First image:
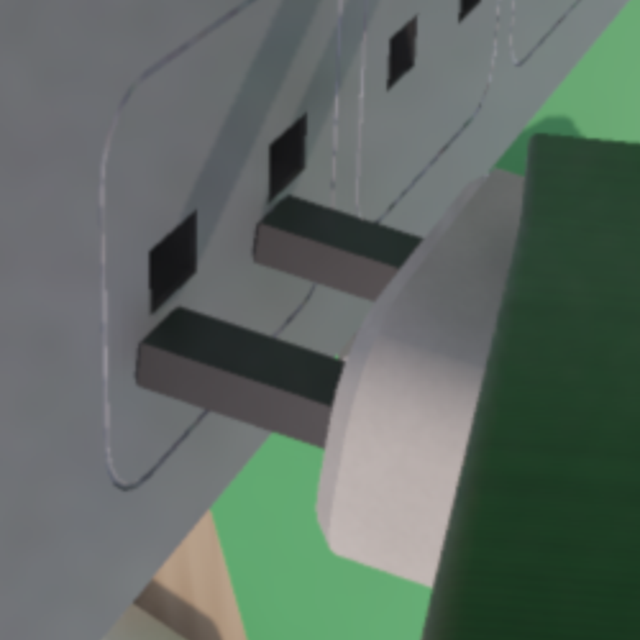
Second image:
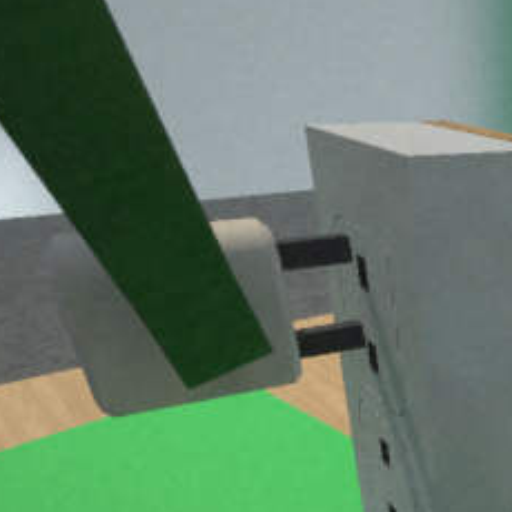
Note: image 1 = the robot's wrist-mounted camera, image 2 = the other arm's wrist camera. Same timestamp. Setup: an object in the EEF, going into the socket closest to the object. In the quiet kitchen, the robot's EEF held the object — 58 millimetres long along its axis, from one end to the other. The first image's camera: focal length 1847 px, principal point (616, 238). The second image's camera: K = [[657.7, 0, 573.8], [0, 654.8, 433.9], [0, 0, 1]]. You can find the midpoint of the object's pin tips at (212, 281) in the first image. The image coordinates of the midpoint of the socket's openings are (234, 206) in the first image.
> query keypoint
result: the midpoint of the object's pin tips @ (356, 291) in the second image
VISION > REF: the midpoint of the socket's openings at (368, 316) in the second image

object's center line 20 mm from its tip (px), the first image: (437, 355)
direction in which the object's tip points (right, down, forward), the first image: [-0.95, -0.30, 0.11]
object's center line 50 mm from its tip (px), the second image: (120, 324)
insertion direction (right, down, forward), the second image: [0.80, -0.27, 0.53]
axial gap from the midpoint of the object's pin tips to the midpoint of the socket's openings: 1 mm
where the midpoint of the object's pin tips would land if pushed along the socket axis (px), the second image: (358, 291)
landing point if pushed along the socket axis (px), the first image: (206, 279)

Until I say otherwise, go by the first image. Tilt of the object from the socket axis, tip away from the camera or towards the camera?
towards

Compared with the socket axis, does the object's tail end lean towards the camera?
no

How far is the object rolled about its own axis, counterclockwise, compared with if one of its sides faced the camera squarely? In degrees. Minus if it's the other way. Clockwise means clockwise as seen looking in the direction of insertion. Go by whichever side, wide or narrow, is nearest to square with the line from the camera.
+33.5

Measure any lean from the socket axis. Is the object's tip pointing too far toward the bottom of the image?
No

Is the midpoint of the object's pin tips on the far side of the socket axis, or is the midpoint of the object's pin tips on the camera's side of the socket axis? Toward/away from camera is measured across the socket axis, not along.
camera's side
